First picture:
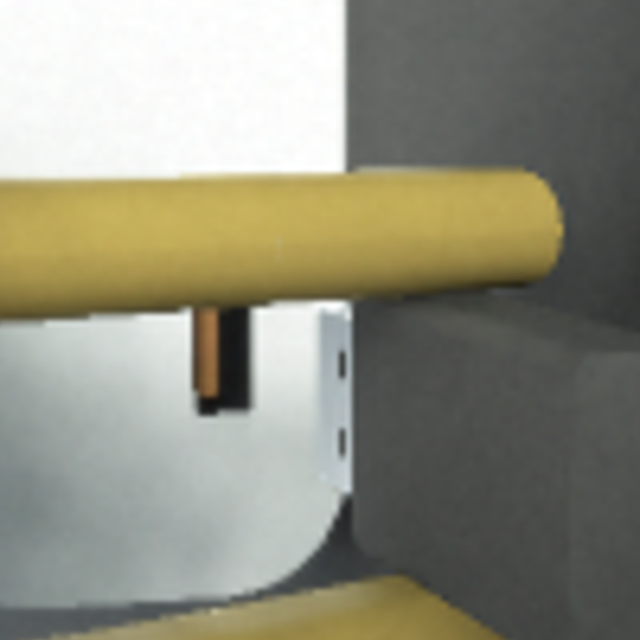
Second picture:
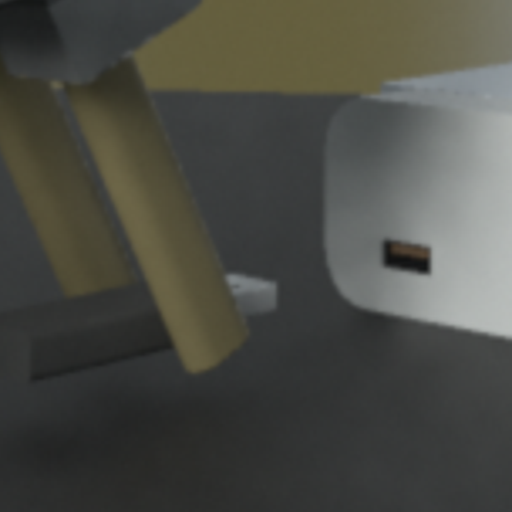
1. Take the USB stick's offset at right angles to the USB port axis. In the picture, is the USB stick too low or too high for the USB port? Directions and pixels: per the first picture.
It's too low in the picture.
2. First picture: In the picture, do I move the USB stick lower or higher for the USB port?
Move it higher in the picture.
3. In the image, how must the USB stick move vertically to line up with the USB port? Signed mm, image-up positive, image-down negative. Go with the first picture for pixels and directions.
+1 mm
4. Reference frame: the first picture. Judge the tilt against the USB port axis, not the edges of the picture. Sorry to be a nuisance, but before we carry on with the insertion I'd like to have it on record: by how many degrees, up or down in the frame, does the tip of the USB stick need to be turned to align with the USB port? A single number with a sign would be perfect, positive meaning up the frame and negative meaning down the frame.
-2°
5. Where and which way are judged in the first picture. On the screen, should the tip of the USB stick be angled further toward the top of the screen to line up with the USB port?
No
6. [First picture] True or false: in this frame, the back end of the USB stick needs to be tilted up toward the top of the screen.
True
